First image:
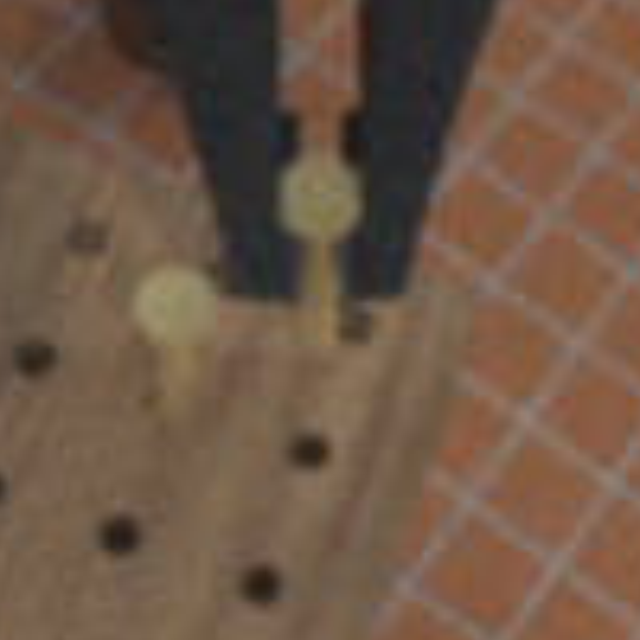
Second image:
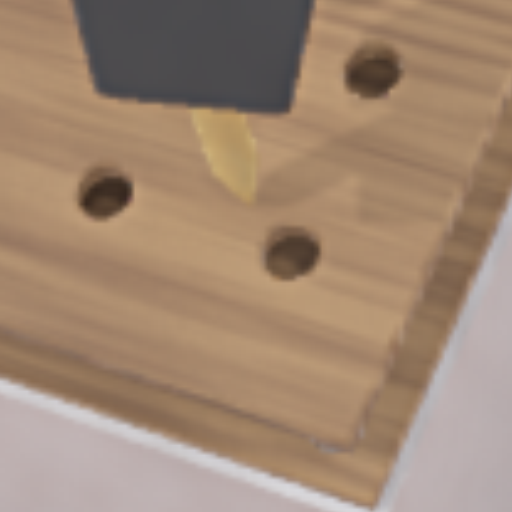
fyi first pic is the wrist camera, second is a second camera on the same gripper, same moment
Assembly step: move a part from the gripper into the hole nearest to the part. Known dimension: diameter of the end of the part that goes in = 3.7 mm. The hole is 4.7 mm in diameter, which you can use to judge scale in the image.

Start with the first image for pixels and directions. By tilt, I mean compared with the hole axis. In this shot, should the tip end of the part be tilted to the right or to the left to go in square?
It should be tilted to the left.

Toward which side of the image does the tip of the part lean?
Right

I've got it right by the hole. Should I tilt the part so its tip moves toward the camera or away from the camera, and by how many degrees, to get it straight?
Tip toward the camera, 4°

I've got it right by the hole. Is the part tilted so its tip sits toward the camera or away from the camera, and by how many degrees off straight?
Tip away from the camera, 4°

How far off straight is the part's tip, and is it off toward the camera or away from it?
4°, away from the camera

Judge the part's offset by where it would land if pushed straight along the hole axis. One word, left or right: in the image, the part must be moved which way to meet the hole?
right

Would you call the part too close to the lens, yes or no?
Yes

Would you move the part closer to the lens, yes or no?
No

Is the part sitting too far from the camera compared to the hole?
No
